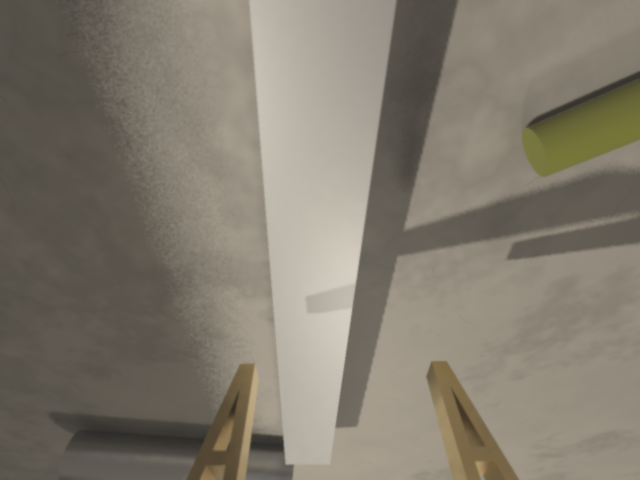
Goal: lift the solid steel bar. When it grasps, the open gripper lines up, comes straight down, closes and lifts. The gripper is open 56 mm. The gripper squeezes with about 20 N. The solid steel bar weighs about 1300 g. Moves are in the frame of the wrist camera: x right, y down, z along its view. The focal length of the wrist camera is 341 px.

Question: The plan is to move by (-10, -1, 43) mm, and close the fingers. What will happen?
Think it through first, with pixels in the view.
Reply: Open fingertips: (253, 333) and (377, 331)
Their height above the table: 12 mm
Way in: clear.
The fingers overlap it by 11 mm from their tips.
Width at the pads: 29 mm
Once gripped, the pads press on it head-on.
Weight: about 1300 g
Center of mass: (311, 331), 1 mm horizontally from the middle of where it's gripped
The pads can hold that.
Answer: It's held firmly, and lifts cleanly.
